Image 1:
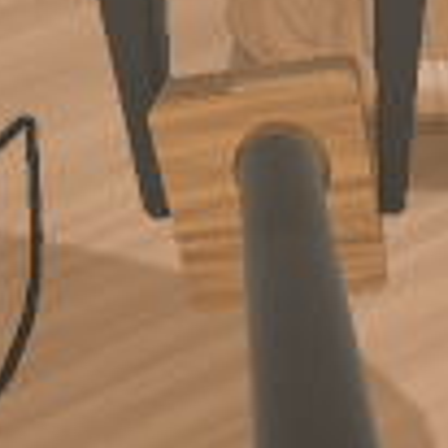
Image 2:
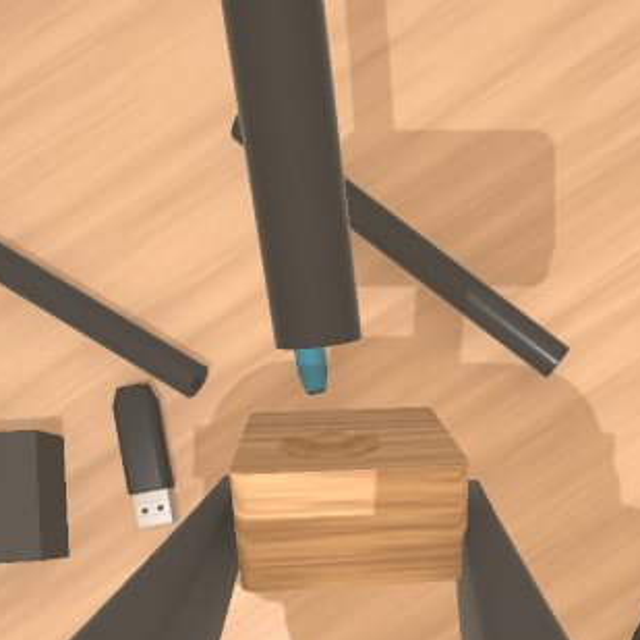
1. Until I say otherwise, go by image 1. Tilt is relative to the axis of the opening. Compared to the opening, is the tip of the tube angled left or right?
Left.
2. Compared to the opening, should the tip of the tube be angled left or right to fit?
Right.
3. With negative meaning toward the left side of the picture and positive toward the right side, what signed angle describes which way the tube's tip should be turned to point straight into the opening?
+5°
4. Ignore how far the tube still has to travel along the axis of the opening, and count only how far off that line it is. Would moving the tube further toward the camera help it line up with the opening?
No
